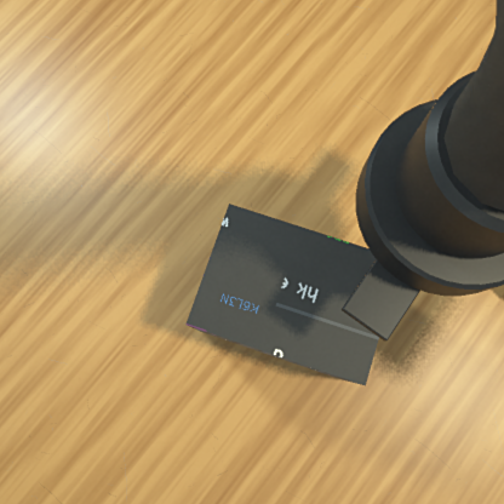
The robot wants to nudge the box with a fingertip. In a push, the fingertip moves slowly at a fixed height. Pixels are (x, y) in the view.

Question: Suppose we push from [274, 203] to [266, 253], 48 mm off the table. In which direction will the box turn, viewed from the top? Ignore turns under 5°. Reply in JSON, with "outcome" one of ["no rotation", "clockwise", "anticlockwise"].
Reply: {"outcome": "anticlockwise"}
